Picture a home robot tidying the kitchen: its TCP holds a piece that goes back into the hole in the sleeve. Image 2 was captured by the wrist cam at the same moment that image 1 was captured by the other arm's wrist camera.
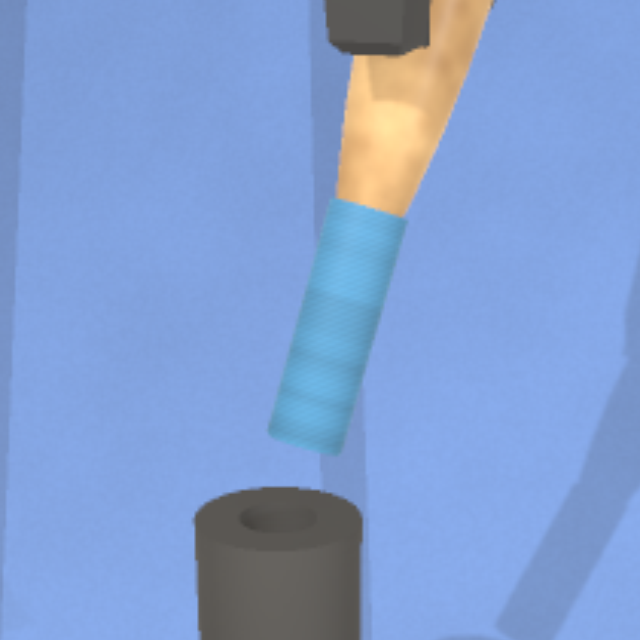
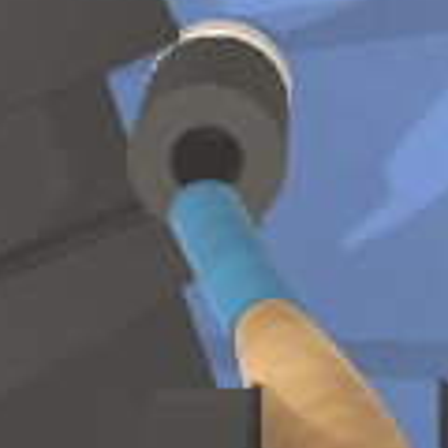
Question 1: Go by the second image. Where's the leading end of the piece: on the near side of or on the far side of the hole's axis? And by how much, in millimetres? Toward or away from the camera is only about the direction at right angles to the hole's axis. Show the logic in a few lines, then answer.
The second image: tip at (204, 211), hole at (207, 161)
The first image: tip at (303, 444), hole at (278, 517)
Let g be the gap along the axis, d the offset away from the second image's camera, and s the offset to the right in the second image
s ≈ 0.5 mm
In the second image it looks 4.2 mm out along the axis: 0.32 g + 0.95 d = 4.2
In the first image it looks 5.8 mm out along the axis: 0.93 g - 0.21 d + 0.32 s = 5.8
Solving: g = 6.6 mm, d = 2.2 mm
Final answer: 2.2 mm to the far side
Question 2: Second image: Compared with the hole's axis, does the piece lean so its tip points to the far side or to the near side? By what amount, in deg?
7 deg to the near side
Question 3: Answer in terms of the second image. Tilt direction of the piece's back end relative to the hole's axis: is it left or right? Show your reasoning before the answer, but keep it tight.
Tip at (204, 211)
30 mm back along its center line: (312, 410)
If it were straight, that would be at (179, 354)
The difference has a component of 142.4 px right
At about 13.87 px/mm, that's 142.4 / 13.87 = 10.3 mm
Its back end leans asin(10.3 / 30) = 20° that way, so its tip points left
Final answer: right
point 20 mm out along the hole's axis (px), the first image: (274, 273)
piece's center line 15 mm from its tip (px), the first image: (355, 257)
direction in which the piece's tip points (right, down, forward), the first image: [-0.28, 0.93, 0.26]
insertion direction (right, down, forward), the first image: [0.00, 0.87, 0.50]
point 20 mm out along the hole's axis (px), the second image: (192, 242)
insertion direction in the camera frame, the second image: [0.00, -0.43, 0.90]
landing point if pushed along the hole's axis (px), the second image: (209, 186)
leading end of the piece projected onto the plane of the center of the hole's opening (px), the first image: (304, 520)
